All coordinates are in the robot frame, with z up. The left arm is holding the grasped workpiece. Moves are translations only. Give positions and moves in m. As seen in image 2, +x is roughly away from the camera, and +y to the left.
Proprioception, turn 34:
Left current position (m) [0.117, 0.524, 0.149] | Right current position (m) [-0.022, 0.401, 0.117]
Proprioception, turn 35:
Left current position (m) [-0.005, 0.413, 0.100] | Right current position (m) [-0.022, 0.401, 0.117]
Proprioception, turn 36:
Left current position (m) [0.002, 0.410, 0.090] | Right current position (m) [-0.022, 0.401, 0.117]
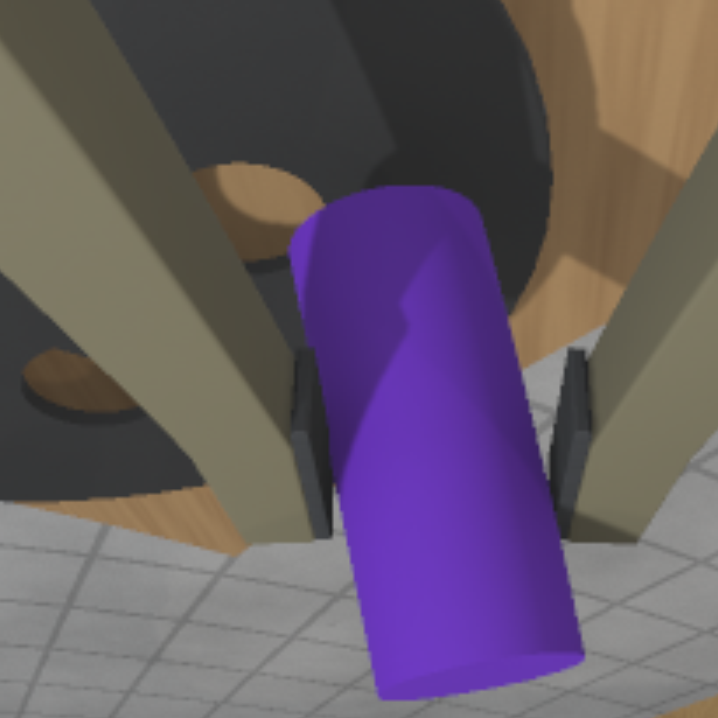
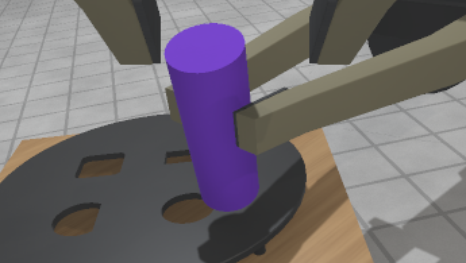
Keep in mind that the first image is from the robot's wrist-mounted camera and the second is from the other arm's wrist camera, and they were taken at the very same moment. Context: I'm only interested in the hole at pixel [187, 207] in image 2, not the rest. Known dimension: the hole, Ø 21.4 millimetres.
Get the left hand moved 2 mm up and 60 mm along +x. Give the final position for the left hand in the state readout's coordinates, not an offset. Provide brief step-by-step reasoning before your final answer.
Now at [0.002, 0.410, 0.090]
Move by [0.060, 0.000, 0.002]
x: 0.002 + 0.060 = 0.062
y: 0.410 + 0.000 = 0.410
z: 0.090 + 0.002 = 0.092
Answer: [0.062, 0.410, 0.092]

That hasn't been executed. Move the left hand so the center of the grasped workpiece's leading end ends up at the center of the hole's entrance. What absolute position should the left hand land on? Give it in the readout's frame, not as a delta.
[0.011, 0.427, 0.078]
